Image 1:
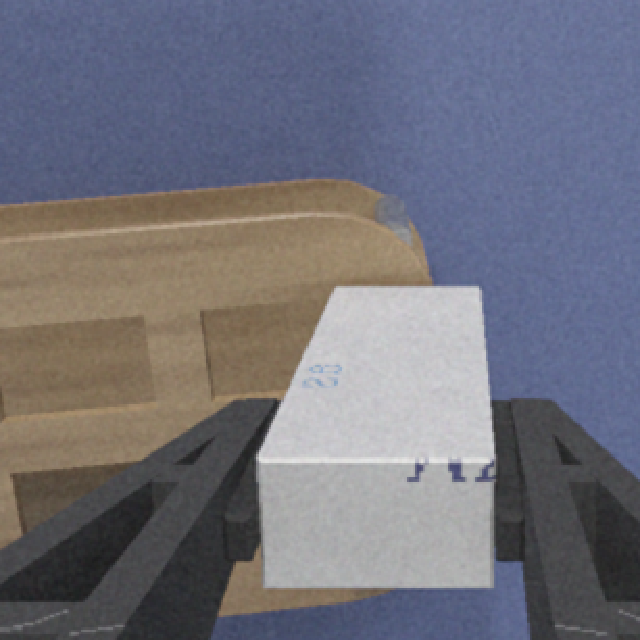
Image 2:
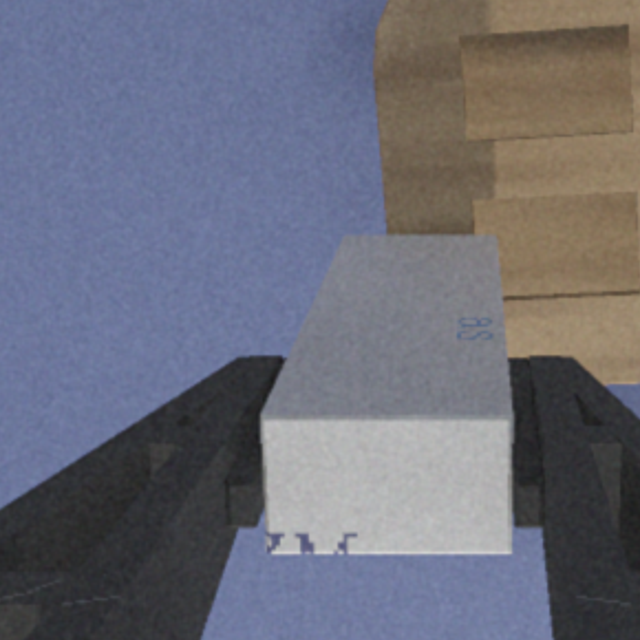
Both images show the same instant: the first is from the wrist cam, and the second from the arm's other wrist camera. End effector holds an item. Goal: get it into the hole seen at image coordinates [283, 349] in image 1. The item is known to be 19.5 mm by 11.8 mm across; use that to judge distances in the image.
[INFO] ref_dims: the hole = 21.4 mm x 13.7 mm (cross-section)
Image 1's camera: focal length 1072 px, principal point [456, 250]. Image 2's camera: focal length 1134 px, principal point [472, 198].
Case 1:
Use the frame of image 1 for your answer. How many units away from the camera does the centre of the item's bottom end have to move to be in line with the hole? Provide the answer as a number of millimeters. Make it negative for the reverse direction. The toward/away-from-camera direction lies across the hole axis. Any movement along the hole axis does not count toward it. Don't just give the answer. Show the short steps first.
Image 1: tip at [408, 327], hole at [283, 349]
Image 2: tip at [421, 278], hole at [555, 247]
Let g be the gap along the axis, d the offset away from image 1's camera, and s the offset to the right in image 1
s ≈ 17.0 mm
In image 1 it looks -6.0 mm out along the axis: 0.34 g + 0.93 d - 0.16 s = -6.0
In image 2 it looks 5.4 mm out along the axis: 0.21 g - 0.98 d + 0.01 s = 5.4
Solving: g = 3.1 mm, d = -4.7 mm
=> 4.7
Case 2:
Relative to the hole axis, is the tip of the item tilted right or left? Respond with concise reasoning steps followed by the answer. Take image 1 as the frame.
Tip at [408, 327]
50 mm back along its center line: [384, 478]
If it were straight, that would be at [432, 496]
The difference has a component of 49.6 px left
At about 10.89 px/mm, that's 49.6 / 10.89 = 4.6 mm
Its tail end leans asin(4.6 / 50) = 5° that way, so its tip points right
=> Right
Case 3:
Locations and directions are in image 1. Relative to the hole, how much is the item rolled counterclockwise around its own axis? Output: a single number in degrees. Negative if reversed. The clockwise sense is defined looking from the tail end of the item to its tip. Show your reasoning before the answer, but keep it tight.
Across its tip, its midline runs from [337, 327] to [479, 327]
Matched to the hole, that would run from [337, 332] to [479, 322]
So it's rolled about 4° clockwise
=> -4
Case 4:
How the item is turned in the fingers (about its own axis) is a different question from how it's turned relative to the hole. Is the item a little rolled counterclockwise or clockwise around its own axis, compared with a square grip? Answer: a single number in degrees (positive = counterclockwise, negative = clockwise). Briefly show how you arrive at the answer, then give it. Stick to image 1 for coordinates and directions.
Across its tip, its midline runs from [337, 327] to [479, 327]
Square in the fingers, that would run from [337, 327] to [479, 327]
So it's rolled about 0°
=> 0
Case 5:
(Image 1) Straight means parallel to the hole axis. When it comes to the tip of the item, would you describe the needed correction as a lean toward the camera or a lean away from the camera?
Toward
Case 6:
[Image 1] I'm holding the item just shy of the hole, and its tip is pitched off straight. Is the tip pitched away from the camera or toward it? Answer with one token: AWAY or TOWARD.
AWAY
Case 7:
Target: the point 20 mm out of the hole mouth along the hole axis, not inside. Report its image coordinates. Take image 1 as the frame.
[272, 404]
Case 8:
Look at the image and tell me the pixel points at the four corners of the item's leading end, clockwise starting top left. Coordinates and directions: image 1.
[336, 285], [479, 285], [479, 368], [338, 368]
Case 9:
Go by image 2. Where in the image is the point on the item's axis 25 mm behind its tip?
[410, 342]
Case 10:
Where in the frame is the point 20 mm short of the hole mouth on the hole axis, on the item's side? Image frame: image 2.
[552, 284]
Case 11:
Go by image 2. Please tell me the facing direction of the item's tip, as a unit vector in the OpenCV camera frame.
[0.00, -0.21, 0.98]
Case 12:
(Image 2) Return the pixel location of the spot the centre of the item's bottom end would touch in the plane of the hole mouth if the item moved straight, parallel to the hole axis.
[424, 272]
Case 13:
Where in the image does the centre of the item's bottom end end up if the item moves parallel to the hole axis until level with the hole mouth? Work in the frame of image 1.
[407, 320]
